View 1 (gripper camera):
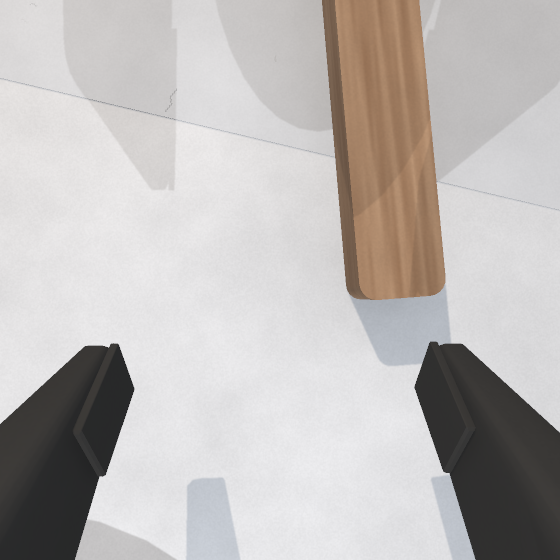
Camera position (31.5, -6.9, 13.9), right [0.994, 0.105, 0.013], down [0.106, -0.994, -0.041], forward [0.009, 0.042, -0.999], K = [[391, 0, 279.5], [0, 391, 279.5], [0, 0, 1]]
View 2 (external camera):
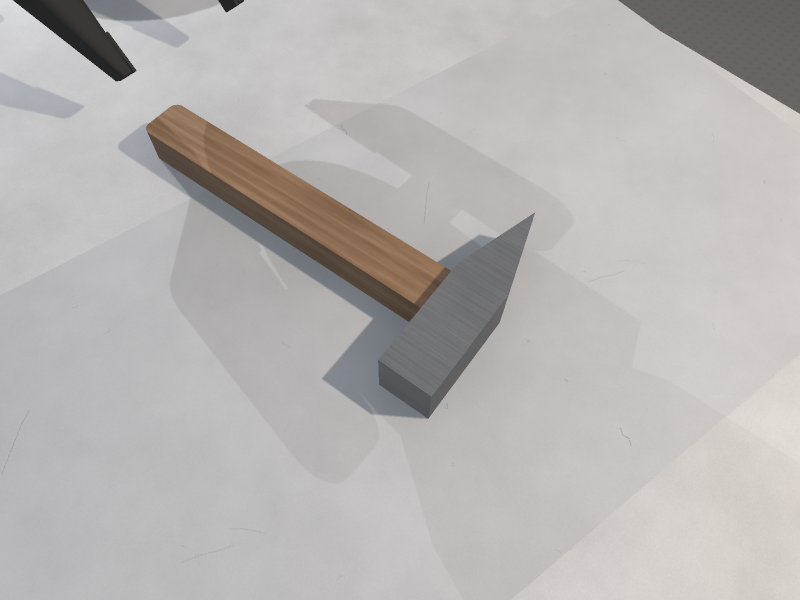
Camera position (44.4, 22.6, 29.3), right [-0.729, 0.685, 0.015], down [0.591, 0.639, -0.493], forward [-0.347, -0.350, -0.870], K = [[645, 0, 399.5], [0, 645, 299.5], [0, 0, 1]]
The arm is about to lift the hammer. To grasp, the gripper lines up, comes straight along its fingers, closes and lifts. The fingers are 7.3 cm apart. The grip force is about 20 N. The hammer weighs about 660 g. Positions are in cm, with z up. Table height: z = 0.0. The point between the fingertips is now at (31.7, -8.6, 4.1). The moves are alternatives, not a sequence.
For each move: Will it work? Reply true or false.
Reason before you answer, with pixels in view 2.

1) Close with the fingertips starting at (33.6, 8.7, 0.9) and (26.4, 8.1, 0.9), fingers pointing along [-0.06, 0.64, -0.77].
Open fingertips: (360, 276) and (449, 193)
Their height above the table: 0.9 cm
Way in: a finger hits the hammer at (327, 239).
Answer: false

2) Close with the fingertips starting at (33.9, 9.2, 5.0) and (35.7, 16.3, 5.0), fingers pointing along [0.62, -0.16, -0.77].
Open fingertips: (359, 239) and (440, 368)
Their height above the table: 5.0 cm
Way in: clear.
Between the pads: nothing. They close 2.0 cm short of it.
Answer: false
